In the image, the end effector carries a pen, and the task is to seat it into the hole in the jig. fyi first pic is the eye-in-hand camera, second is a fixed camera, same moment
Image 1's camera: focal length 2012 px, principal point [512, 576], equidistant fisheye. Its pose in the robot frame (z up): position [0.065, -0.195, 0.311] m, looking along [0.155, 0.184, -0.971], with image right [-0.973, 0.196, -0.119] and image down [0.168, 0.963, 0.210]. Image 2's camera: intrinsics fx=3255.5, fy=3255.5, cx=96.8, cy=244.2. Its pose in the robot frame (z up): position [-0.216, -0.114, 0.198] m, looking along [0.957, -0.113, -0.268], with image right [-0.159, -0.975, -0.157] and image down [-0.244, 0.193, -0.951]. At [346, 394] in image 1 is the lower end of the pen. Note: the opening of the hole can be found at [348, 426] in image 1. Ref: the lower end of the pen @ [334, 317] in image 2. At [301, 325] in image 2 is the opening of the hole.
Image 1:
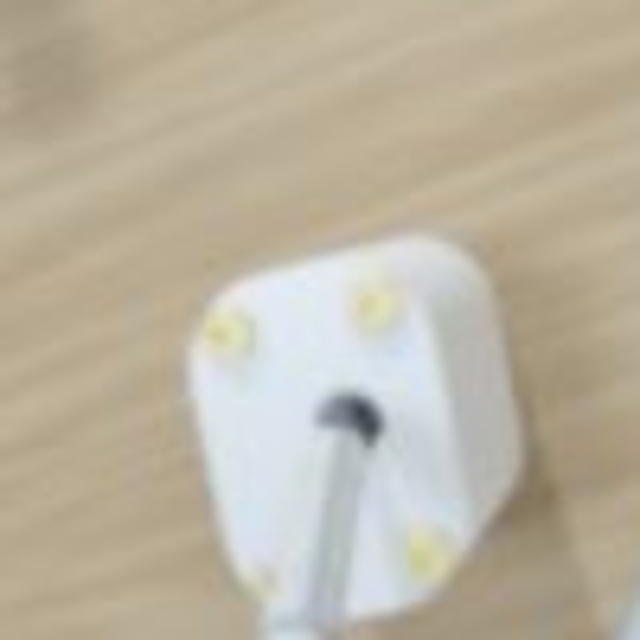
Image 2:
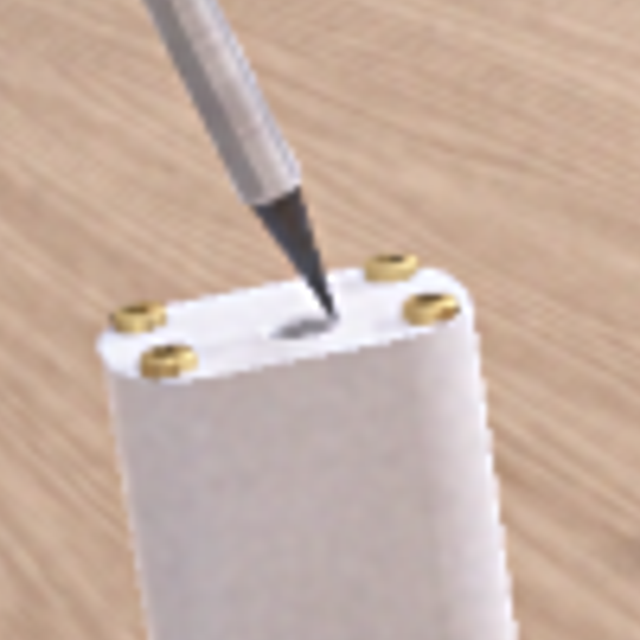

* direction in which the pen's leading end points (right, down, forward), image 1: [0.00, -0.48, 0.88]
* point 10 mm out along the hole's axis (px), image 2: [288, 236]
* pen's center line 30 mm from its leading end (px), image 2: [218, 80]
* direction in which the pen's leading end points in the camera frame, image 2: [0.43, 0.84, 0.34]
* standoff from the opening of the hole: 0.3 mm
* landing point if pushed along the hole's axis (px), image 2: [334, 319]
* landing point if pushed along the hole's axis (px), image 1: [346, 394]
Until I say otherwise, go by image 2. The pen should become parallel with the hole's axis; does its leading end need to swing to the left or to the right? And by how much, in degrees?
left, 16.4°
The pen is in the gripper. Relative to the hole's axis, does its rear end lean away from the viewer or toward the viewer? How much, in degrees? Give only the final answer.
toward, 6.5°
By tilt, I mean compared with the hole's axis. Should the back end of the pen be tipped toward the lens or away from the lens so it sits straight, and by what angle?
Away from the lens, 6.5°
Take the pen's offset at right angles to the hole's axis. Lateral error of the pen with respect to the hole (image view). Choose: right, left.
Right
